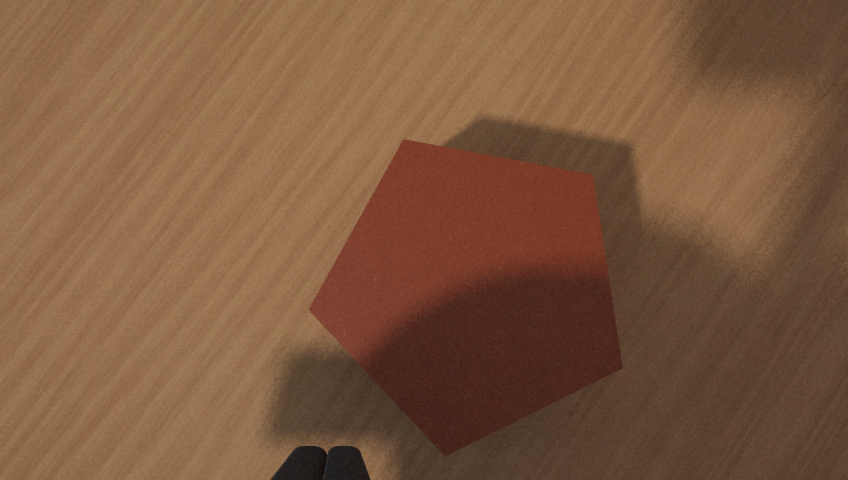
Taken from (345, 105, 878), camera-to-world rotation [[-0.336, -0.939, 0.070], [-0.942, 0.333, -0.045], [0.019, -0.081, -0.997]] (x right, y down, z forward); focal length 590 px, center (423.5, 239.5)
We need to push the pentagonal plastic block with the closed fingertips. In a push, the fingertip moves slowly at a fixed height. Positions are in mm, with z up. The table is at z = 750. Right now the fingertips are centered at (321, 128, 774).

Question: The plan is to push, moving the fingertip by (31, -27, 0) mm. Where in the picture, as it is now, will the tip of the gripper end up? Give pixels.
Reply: (414, 243)

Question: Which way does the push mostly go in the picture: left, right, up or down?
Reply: up

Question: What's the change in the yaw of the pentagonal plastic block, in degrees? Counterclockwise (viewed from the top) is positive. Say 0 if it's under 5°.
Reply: -29
